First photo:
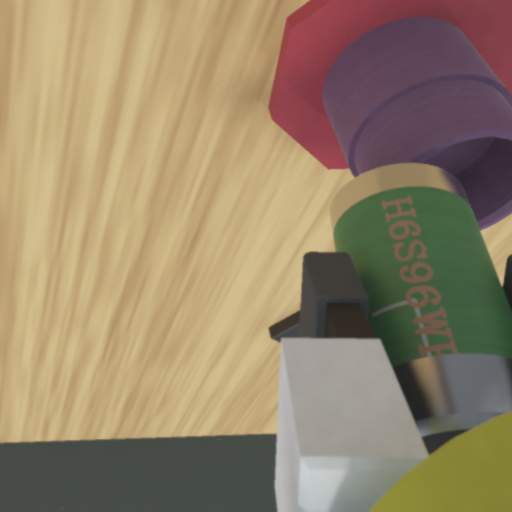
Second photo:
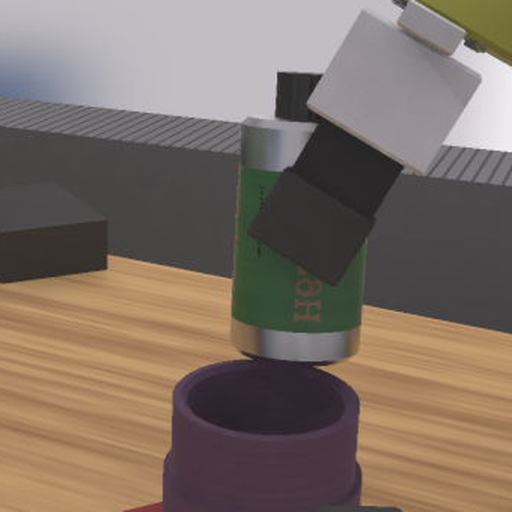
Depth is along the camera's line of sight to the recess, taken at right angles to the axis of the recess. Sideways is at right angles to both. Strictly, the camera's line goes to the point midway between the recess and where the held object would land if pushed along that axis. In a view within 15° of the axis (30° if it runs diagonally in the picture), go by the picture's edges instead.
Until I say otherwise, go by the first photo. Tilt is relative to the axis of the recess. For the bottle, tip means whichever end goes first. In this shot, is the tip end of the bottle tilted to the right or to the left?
It's tilted to the right.

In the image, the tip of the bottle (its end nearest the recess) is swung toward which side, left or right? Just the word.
right

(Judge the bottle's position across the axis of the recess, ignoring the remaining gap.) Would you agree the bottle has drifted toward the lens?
Yes

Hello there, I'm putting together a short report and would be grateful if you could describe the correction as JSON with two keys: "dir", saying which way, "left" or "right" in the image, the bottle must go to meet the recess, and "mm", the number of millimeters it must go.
{"dir": "right", "mm": 17}
